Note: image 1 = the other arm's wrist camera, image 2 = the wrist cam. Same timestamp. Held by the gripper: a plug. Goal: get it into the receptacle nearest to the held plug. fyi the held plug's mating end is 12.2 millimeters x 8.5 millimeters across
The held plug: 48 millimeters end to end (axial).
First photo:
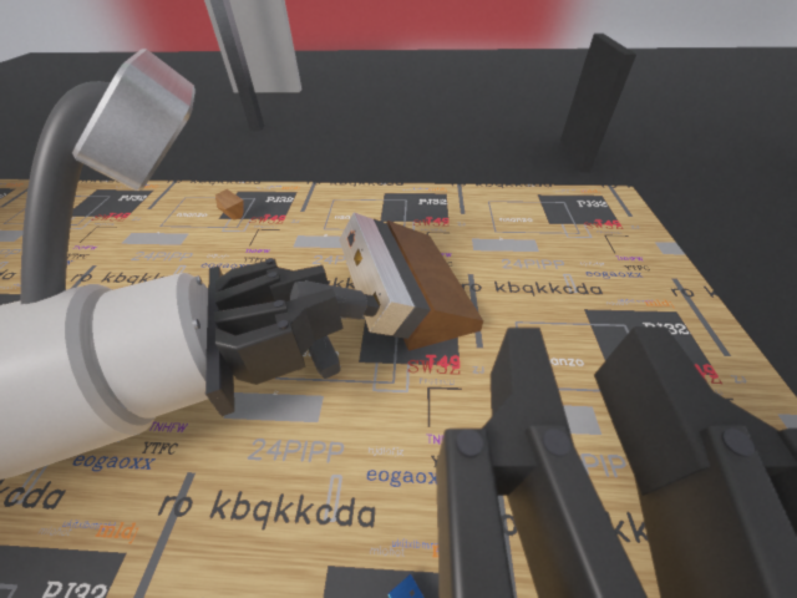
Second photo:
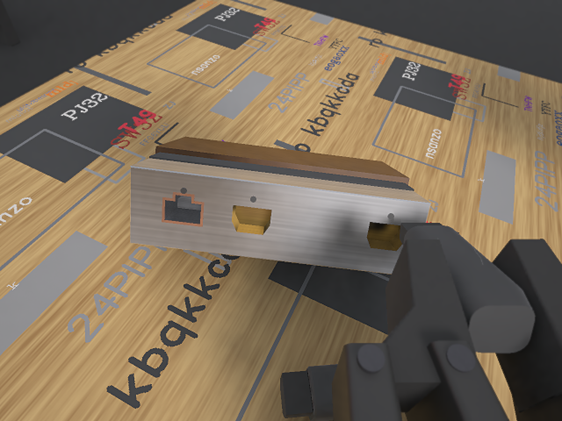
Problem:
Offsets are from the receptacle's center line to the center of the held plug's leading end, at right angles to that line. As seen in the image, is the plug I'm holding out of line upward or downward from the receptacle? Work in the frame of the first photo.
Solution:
downward
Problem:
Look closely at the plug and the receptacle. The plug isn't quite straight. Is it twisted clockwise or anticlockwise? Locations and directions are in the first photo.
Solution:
anticlockwise
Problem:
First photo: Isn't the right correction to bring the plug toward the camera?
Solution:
No
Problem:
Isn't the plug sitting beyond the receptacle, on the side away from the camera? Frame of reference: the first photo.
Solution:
No
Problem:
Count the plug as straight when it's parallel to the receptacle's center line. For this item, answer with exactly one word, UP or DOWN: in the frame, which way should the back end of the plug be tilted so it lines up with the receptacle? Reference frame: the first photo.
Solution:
UP
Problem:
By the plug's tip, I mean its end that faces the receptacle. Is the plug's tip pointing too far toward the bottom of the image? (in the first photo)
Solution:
No
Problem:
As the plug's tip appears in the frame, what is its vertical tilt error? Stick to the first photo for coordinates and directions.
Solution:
Tip tilted up
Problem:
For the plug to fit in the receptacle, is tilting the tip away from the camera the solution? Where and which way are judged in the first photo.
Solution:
Yes
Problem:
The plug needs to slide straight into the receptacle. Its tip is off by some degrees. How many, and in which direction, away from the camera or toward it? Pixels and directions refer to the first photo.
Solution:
2 degrees, toward the camera.
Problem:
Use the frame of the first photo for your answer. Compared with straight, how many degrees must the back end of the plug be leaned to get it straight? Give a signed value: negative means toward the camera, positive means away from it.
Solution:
-2°
